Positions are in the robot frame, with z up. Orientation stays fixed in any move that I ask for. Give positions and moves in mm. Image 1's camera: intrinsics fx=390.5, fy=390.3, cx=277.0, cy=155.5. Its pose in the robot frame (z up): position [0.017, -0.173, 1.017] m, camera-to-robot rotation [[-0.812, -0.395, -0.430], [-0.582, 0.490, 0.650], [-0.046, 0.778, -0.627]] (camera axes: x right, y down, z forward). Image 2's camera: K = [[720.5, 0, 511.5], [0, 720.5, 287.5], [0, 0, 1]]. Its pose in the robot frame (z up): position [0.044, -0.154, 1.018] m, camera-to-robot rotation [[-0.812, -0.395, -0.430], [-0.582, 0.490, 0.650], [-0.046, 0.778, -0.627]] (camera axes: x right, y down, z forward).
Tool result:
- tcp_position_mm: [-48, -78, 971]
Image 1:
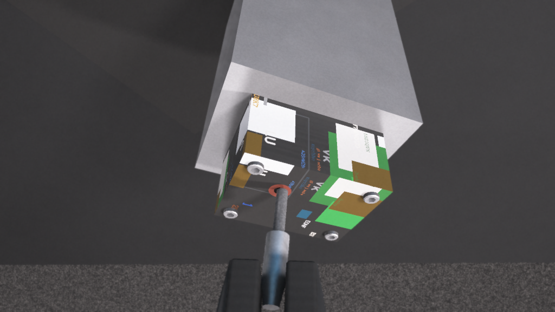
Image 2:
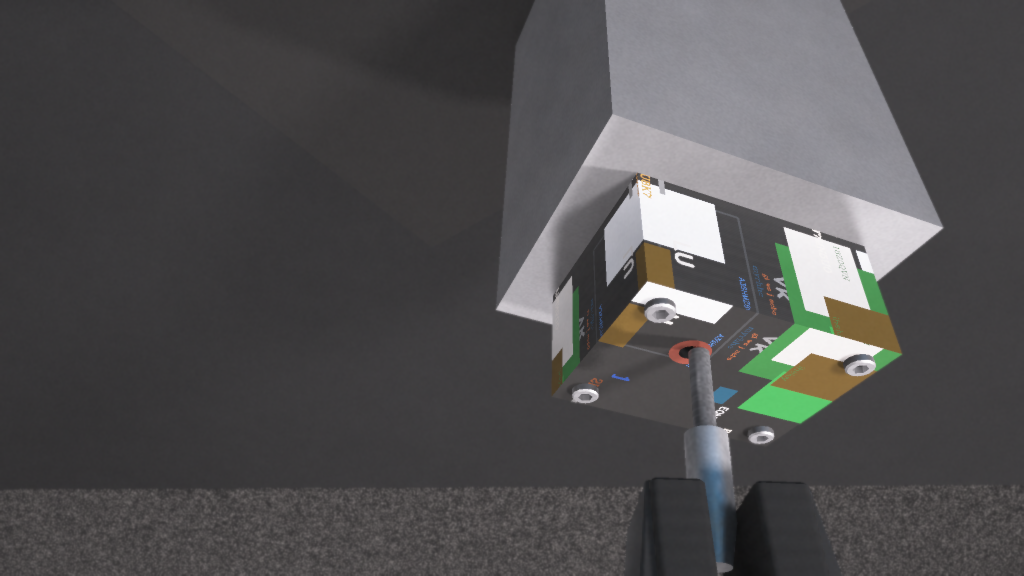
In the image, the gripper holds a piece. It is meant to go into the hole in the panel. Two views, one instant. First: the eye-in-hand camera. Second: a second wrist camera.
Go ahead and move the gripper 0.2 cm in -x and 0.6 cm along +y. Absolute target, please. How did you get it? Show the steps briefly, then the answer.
Now at [-48, -78, 971]
Move by [-2, 6, 0]
x: -48 - 2 = -50
y: -78 + 6 = -72
z: 971 + 0 = 971
Final answer: [-50, -72, 971]

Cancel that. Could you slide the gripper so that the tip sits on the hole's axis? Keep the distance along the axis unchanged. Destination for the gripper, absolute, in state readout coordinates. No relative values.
[-49, -75, 971]
